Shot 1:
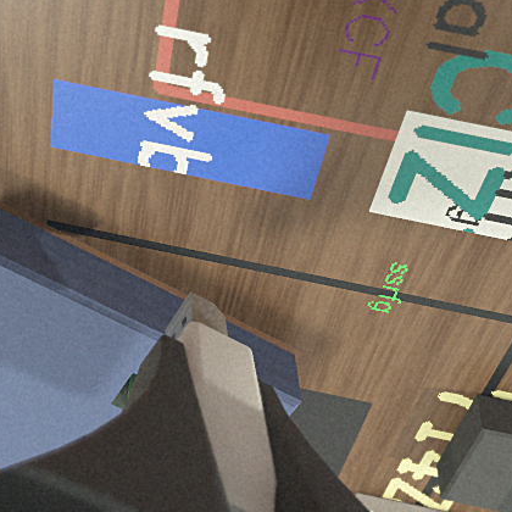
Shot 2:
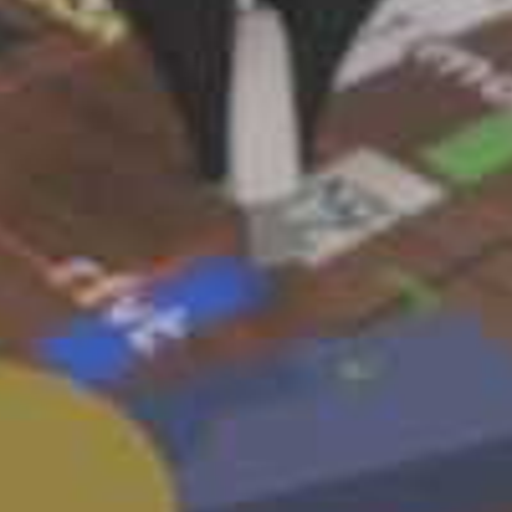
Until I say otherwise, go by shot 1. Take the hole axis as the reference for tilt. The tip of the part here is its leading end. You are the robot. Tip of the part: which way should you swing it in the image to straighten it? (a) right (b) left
a
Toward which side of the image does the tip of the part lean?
Left
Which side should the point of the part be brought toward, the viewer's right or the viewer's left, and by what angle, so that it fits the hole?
The viewer's right, 3°
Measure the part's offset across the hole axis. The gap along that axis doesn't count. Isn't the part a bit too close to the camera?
Yes
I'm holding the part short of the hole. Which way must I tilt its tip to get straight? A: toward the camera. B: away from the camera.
A
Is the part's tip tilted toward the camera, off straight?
No.
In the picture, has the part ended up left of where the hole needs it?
No
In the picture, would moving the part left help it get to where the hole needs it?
Yes
